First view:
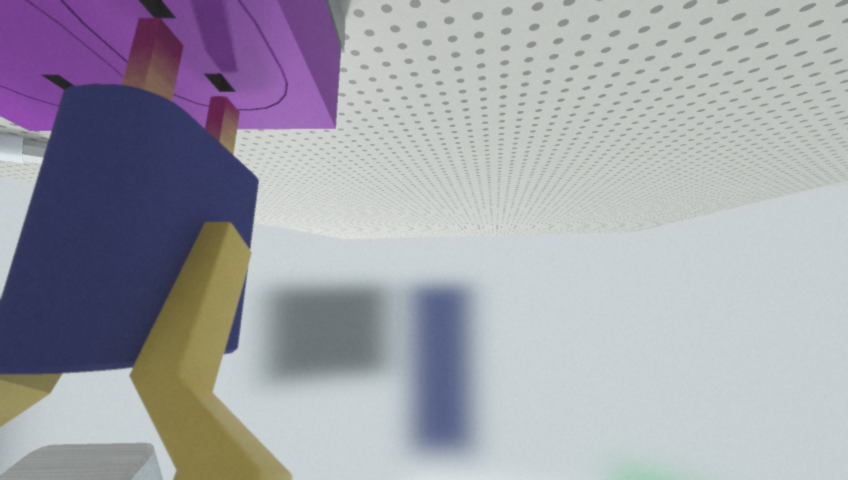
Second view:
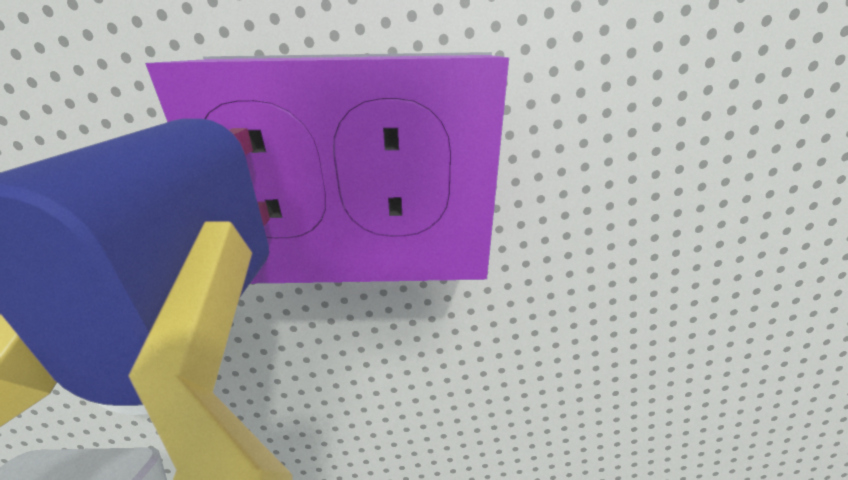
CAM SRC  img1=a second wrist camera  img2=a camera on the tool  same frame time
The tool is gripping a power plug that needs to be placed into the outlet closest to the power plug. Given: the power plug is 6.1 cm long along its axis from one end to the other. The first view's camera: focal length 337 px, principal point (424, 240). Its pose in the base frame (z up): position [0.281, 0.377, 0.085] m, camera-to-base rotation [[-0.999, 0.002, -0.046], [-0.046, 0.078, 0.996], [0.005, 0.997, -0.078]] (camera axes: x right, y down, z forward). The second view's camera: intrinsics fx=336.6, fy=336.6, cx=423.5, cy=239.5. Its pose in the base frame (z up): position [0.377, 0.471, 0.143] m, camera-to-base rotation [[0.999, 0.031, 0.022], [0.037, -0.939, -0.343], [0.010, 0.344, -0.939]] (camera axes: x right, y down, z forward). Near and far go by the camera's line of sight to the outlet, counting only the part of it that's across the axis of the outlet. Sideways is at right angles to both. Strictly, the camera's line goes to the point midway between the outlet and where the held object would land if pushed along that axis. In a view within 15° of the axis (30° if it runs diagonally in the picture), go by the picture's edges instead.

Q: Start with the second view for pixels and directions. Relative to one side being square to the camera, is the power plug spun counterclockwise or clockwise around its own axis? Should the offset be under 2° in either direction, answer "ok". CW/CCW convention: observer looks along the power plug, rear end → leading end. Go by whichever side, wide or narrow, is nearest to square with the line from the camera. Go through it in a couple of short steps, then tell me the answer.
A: Across its leading end, its midline runs from (240, 127) to (264, 218)
Square to the camera, that would run from (214, 136) to (287, 211)
So it's rolled about 34° clockwise
Answer: Clockwise
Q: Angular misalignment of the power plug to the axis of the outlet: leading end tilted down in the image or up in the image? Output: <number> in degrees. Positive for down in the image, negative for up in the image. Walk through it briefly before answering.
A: Leading end at (253, 176)
50 mm back along its center line: (128, 274)
If it were straight, that would be at (128, 274)
The difference has a component of 0.0 px down in the image
At about 6.73 px/mm, that's 0.0 / 6.73 = 0.0 mm
Its rear end leans asin(0.0 / 50) = 0° that way
Answer: 0
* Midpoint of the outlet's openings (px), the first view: (191, 48)
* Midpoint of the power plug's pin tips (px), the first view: (198, 71)
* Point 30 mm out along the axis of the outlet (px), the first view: (166, 171)
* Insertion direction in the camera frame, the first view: [0.00, -0.97, 0.25]
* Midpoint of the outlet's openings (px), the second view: (265, 176)
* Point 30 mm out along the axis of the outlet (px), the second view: (215, 219)
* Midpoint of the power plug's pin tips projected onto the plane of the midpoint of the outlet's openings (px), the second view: (259, 171)
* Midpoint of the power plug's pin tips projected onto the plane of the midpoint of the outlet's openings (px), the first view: (202, 54)
